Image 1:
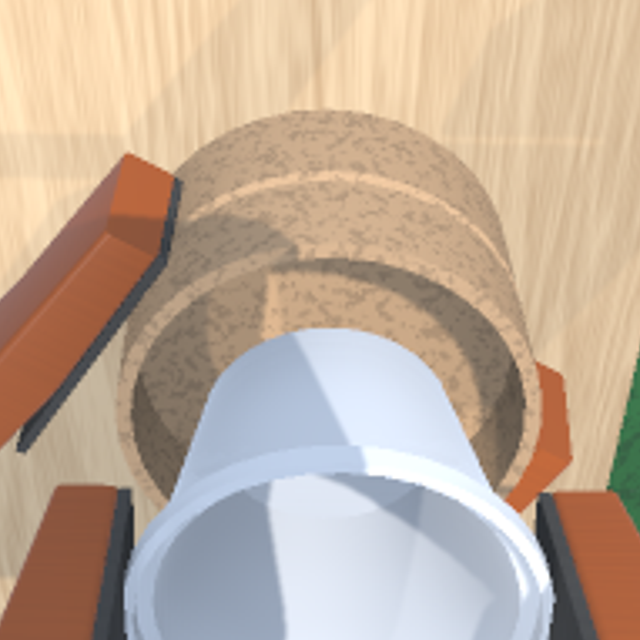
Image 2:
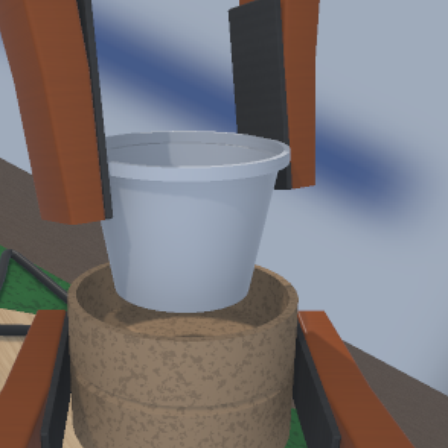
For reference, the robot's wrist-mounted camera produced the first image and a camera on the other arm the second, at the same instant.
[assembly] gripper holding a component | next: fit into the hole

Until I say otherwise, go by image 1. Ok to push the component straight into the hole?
Yes. It's lined up and straight, so push it straight in.

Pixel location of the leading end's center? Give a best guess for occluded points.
(326, 427)

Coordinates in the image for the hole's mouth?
(326, 421)

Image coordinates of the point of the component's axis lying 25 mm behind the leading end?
(335, 626)

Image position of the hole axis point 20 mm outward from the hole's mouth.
(333, 573)

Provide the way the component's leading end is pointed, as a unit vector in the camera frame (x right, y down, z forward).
[0.05, -0.56, 0.83]

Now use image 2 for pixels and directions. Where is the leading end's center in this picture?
(181, 285)

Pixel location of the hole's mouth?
(181, 290)

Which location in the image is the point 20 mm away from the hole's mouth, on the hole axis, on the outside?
(182, 180)

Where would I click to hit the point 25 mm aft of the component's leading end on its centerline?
(182, 146)

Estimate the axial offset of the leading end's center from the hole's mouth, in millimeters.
0.9 mm

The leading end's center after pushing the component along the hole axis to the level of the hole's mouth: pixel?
(181, 290)

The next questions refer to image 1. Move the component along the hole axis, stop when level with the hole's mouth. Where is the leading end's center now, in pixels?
(326, 421)
